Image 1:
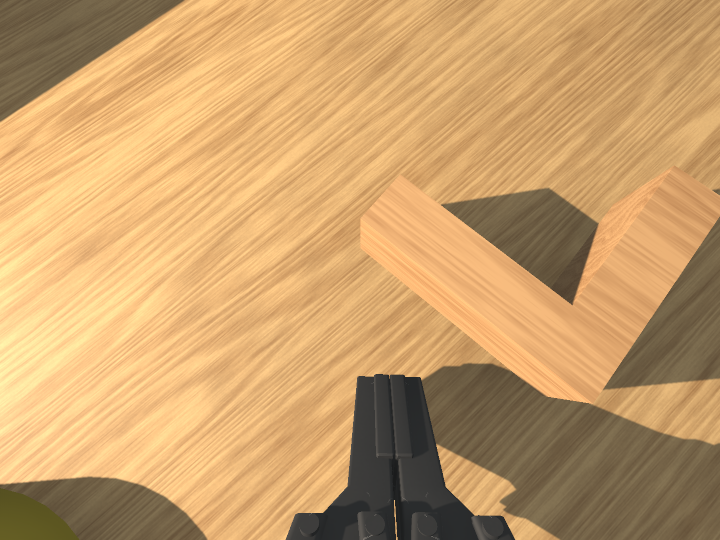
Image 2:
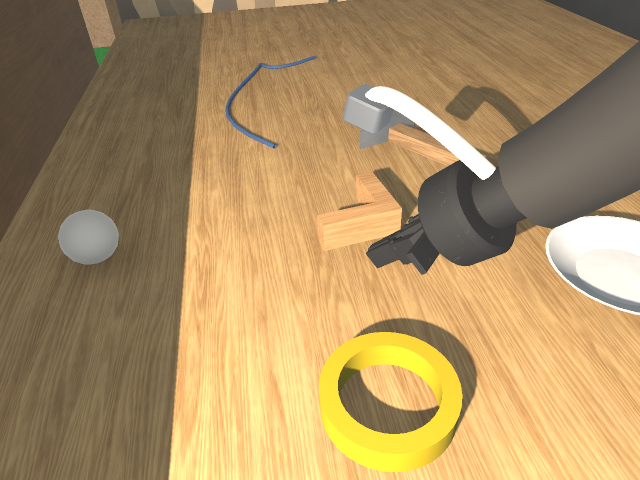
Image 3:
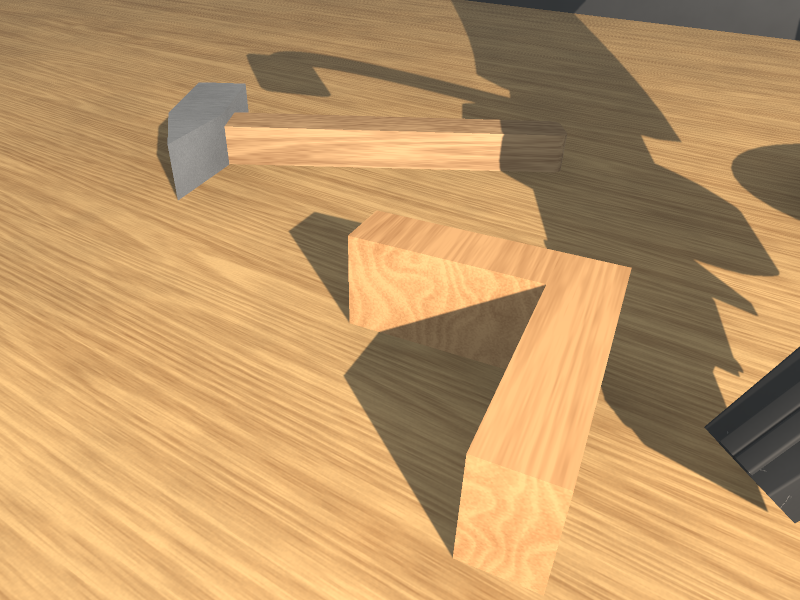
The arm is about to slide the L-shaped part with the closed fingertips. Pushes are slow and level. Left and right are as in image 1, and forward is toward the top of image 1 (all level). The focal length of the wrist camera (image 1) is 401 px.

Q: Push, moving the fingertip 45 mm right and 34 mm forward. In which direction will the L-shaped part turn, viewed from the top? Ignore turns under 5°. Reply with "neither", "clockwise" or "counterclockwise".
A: neither

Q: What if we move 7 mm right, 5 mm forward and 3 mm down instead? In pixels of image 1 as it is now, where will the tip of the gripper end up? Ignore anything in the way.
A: (406, 382)

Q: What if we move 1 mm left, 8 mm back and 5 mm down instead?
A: (384, 420)

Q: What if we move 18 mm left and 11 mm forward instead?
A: (336, 363)

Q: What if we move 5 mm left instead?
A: (371, 396)
